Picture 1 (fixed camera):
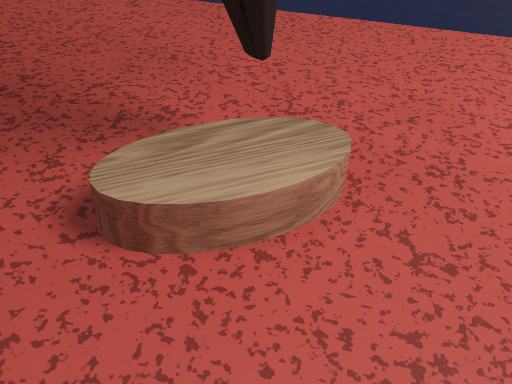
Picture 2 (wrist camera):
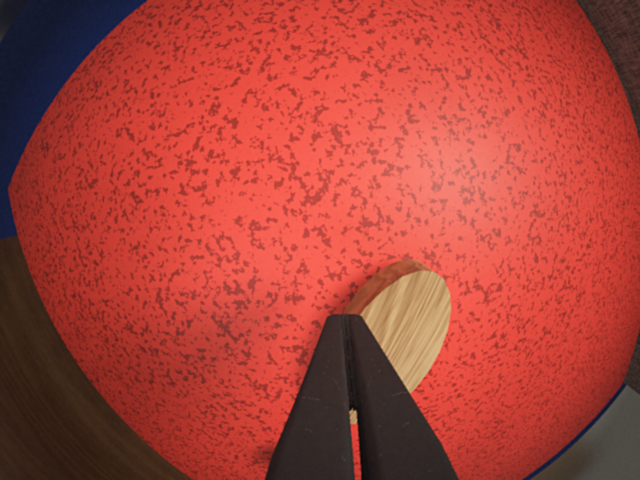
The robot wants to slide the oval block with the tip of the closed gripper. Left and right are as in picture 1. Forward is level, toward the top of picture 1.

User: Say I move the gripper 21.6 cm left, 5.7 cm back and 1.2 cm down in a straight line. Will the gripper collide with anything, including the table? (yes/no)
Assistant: no
